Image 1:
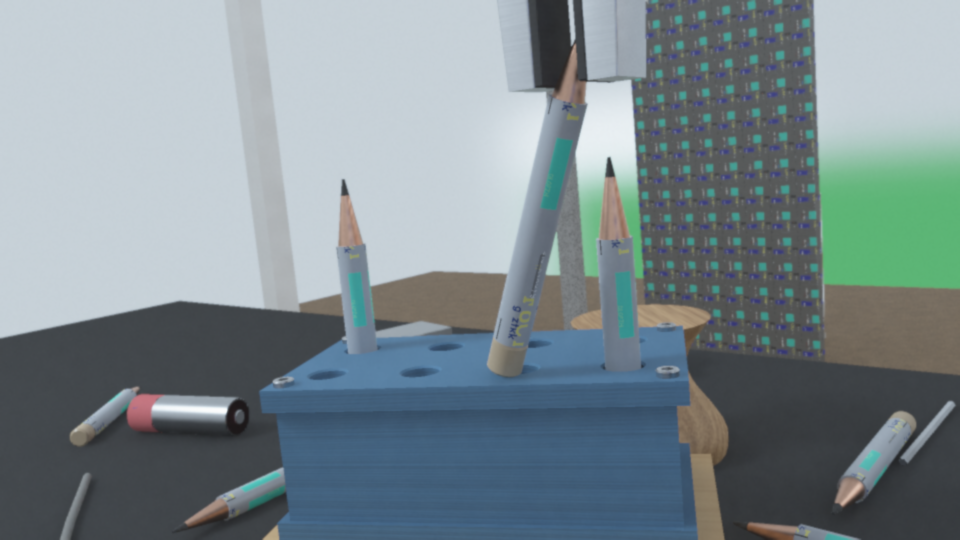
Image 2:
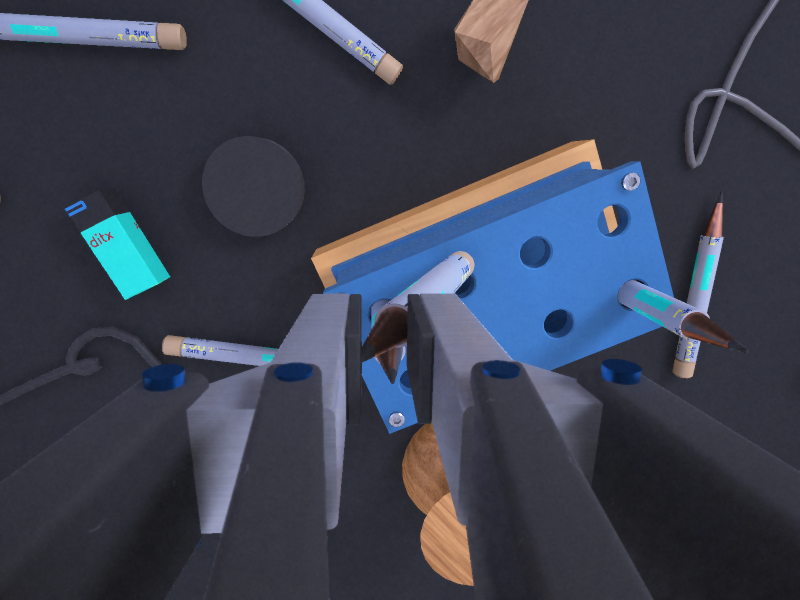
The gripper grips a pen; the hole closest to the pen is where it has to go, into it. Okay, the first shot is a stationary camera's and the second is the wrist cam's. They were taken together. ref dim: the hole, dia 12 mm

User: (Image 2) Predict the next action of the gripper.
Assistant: Swing the pen's back end 21° right, pivoting on its leading end. Shift the pen 8.1 mm down in the image. Then slide it straight in.
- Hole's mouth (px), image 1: [518, 368]
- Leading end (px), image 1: [503, 370]
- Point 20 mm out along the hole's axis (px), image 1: [513, 303]
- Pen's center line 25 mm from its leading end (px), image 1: [522, 293]
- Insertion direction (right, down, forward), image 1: [0.09, 0.99, 0.14]
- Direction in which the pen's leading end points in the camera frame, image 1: [-0.20, 0.91, 0.35]
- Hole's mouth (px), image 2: [459, 284]
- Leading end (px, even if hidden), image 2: [461, 264]
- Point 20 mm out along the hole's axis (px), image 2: [470, 298]
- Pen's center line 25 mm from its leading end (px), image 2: [447, 277]
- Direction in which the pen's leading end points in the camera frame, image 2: [0.31, -0.25, 0.92]
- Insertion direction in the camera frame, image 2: [-0.06, -0.28, 0.96]
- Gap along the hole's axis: 1.7 mm
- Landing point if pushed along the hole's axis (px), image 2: [460, 263]
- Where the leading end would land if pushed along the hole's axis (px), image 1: [504, 375]
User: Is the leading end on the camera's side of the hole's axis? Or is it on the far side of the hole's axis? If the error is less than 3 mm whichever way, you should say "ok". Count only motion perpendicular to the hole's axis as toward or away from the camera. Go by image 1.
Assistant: Camera's side
